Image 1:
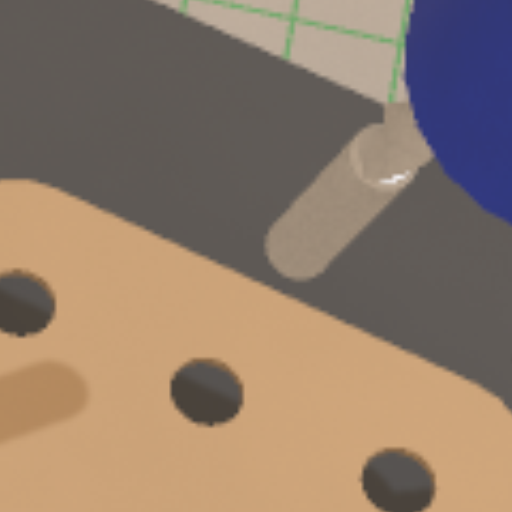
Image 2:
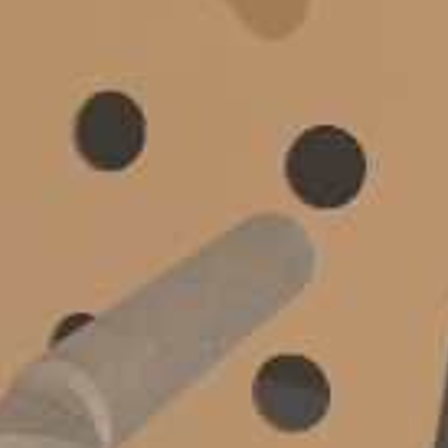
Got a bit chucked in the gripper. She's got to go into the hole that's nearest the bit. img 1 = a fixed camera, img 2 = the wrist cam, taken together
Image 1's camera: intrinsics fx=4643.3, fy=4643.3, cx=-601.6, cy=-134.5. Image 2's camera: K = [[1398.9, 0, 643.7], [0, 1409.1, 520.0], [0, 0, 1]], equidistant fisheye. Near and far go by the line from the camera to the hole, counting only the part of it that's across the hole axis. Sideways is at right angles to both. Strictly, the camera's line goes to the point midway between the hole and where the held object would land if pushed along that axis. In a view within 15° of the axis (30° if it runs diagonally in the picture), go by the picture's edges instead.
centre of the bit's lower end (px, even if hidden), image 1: x=295, y=250
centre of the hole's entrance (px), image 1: x=207, y=391
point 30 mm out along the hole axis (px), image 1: x=242, y=304
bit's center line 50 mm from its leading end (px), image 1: x=401, y=139
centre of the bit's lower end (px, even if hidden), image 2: x=275, y=254
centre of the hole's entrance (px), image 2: x=325, y=167
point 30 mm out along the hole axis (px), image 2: x=259, y=194
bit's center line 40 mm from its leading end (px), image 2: x=74, y=406
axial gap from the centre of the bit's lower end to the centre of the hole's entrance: 41.2 mm
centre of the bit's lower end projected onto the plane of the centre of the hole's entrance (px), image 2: x=361, y=203
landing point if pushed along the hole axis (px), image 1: x=245, y=372
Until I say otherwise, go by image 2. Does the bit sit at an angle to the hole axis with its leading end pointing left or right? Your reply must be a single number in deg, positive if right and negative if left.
7
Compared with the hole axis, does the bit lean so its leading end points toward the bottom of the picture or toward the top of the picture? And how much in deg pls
up, 7°
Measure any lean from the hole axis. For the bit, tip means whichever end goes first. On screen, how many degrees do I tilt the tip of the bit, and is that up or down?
7°, down
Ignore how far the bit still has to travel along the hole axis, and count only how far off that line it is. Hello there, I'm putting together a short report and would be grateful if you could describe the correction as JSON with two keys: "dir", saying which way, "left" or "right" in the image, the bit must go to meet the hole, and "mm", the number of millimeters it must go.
{"dir": "left", "mm": 4.6}
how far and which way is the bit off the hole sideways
4.6 mm right
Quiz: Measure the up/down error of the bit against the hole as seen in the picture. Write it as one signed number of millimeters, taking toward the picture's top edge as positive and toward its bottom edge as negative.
-4.8 mm
